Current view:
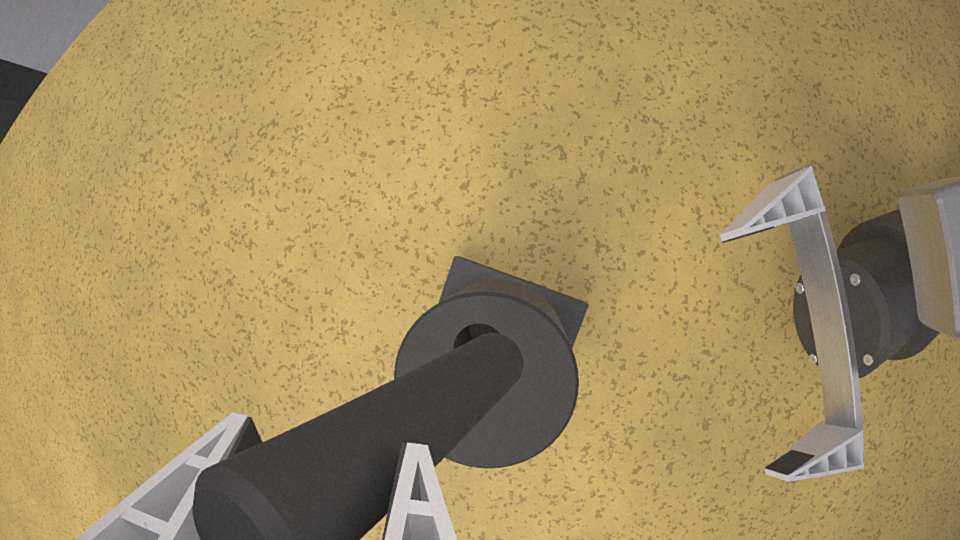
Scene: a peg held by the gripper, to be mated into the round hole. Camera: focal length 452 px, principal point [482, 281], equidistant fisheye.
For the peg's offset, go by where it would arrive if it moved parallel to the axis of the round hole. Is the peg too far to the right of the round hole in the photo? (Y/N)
Y
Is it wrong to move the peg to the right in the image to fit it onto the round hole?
Yes
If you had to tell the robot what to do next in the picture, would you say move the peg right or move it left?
I'd say move it left.
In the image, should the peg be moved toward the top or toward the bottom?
Bottom
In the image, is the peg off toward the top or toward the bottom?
Top
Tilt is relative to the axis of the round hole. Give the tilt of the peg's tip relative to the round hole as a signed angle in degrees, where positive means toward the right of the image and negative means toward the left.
+12°
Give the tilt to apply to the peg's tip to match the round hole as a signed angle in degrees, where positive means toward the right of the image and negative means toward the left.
-12°
